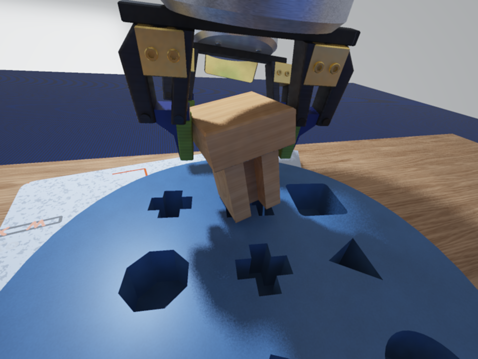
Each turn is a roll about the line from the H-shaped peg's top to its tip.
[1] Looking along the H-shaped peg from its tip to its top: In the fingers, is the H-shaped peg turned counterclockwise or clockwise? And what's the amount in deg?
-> Clockwise, 14.7 deg

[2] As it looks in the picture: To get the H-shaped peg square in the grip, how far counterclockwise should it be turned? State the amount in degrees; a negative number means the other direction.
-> -14.7

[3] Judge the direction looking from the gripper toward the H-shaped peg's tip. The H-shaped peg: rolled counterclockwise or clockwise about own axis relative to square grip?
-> Counterclockwise

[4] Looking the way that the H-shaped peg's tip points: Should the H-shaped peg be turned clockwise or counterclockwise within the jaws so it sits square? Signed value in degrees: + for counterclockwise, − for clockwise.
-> -14.7
